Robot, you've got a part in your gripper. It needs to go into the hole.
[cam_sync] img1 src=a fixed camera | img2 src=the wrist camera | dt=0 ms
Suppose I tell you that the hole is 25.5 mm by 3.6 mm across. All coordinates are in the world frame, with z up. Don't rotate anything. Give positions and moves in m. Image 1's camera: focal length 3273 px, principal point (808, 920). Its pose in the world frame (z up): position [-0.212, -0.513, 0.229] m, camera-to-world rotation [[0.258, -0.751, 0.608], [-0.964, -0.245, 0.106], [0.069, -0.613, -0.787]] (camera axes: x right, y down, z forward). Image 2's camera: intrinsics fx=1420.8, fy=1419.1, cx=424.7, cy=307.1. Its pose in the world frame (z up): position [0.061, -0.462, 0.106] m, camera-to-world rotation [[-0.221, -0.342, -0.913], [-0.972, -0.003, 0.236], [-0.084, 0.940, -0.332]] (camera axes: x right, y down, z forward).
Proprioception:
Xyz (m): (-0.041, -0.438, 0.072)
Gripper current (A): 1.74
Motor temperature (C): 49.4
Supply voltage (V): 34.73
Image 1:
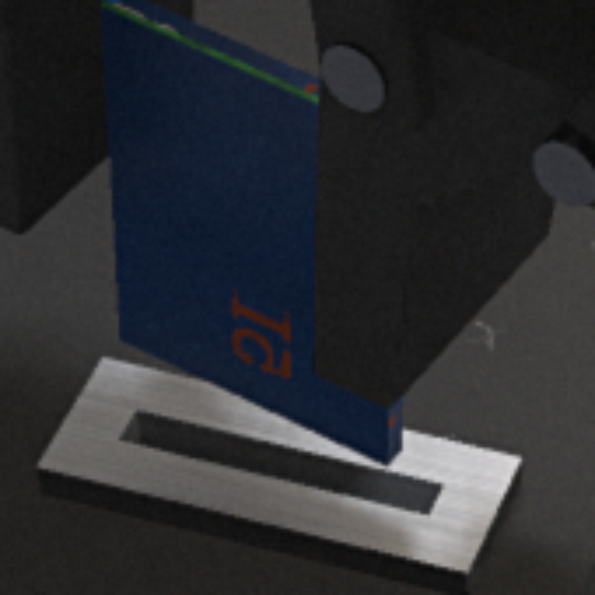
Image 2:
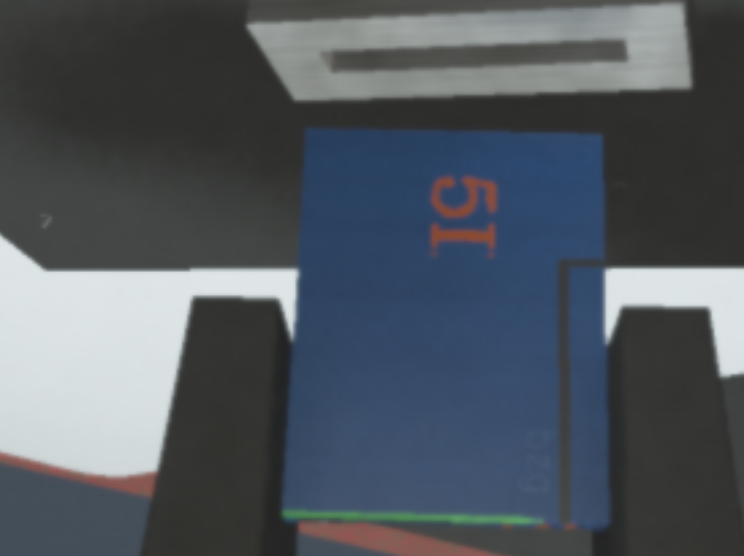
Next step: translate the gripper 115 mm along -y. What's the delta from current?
(0.000, -0.115, 0.000)
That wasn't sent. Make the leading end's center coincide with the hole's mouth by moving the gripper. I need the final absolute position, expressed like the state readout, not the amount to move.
(-0.040, -0.439, 0.065)
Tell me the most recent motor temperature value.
49.4 C
